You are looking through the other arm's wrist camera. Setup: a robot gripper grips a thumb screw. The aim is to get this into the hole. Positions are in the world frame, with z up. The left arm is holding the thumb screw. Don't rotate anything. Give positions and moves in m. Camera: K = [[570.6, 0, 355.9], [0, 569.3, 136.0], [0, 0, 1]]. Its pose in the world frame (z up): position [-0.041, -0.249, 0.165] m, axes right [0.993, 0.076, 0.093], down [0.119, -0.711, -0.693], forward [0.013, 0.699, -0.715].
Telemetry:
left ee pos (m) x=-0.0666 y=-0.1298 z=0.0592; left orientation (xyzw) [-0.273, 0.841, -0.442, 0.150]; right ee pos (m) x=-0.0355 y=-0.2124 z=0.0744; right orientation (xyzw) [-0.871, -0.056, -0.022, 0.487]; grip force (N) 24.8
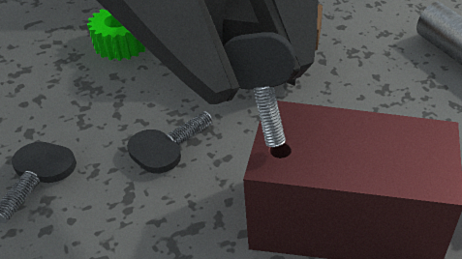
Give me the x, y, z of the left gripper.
x=-0.0666 y=-0.1298 z=0.0592
